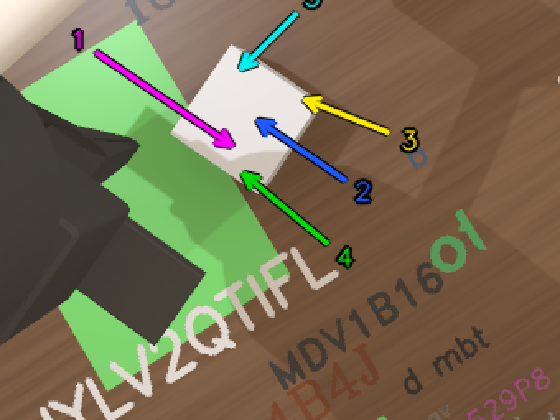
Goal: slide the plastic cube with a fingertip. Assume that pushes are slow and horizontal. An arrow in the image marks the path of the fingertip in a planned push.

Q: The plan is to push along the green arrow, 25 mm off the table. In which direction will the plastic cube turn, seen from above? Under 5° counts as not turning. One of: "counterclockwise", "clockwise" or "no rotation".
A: clockwise
